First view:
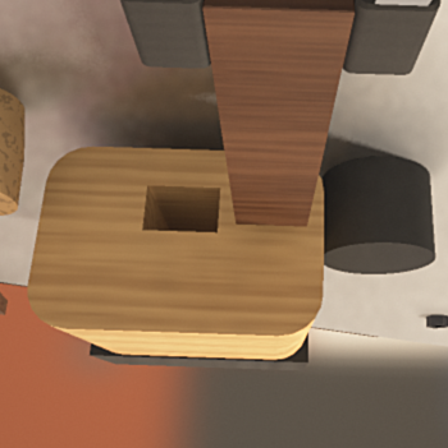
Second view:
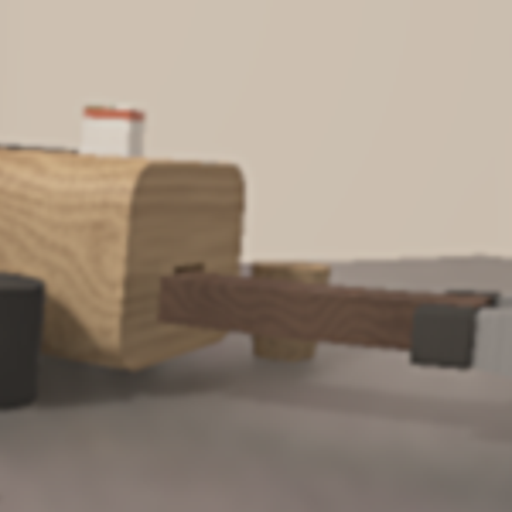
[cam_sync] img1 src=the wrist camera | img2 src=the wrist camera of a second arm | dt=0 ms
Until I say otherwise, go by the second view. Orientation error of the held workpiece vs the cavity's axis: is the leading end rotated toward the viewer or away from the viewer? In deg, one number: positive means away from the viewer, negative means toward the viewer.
0
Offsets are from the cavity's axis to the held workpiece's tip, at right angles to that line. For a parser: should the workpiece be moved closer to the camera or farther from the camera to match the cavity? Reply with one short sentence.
It should be moved farther from the camera.
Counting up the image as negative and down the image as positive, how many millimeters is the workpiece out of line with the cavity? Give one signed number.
+2.4 mm
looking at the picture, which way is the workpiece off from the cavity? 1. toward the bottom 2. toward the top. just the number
1
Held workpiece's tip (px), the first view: (272, 205)
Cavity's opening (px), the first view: (182, 208)
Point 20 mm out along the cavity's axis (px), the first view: (170, 179)
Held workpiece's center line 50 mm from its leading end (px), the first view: (275, 103)
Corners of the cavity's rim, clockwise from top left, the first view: (147, 185), (220, 187), (217, 232), (142, 230)
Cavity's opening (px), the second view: (187, 288)
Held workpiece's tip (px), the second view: (174, 296)
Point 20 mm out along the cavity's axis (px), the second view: (254, 296)
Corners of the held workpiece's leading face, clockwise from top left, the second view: (160, 276), (191, 270), (187, 314), (156, 322)
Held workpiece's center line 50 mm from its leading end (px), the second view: (361, 316)
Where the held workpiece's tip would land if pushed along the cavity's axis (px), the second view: (148, 292)
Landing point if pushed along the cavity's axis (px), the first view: (271, 215)
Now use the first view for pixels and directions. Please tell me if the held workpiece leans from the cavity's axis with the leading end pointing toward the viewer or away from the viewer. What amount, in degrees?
0°
